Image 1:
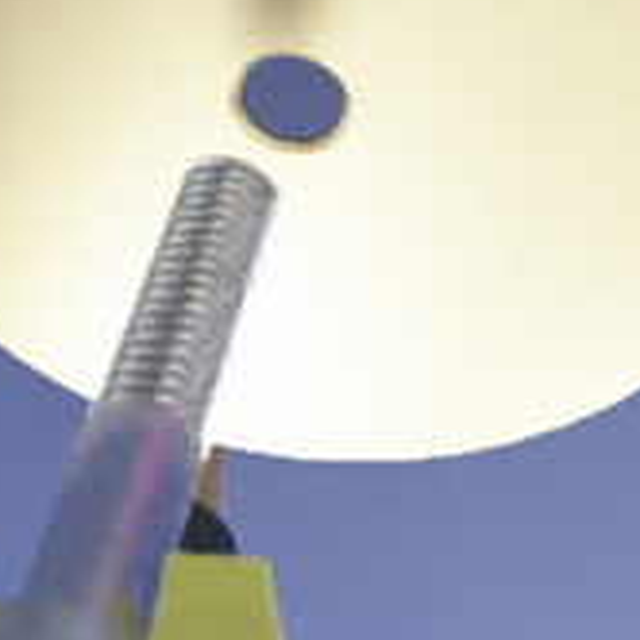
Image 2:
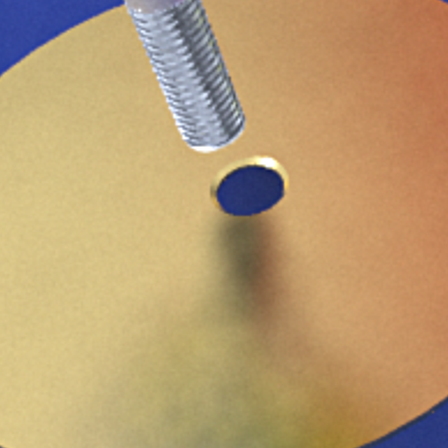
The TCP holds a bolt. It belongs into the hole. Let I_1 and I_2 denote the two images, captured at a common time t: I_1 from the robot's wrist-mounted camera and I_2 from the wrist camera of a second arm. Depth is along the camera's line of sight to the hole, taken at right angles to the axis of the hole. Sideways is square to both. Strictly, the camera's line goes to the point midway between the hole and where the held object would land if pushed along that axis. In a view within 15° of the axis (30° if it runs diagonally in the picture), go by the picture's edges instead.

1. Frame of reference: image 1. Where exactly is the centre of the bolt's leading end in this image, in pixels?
(233, 190)

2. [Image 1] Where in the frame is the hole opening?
(290, 105)

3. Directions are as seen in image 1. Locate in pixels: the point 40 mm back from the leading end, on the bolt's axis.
(106, 553)

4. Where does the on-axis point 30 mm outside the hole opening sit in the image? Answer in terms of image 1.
(233, 322)

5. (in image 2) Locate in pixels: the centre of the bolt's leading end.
(215, 129)

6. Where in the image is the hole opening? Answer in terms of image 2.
(249, 186)

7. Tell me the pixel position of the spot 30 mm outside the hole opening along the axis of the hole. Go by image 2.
(215, 50)

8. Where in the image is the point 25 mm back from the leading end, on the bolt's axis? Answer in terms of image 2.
(167, 10)

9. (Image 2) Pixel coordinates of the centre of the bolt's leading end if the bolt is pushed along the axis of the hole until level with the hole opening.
(228, 180)

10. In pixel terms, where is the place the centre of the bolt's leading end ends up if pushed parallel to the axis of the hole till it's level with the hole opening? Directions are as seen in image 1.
(256, 114)

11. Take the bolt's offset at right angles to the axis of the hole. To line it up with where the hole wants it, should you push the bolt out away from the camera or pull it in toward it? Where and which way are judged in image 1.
Pull in

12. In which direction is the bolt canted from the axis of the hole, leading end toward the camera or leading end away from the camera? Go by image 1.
Toward

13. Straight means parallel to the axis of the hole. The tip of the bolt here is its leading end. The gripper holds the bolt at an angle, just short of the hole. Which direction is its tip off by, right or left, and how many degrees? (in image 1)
Right, 3 degrees
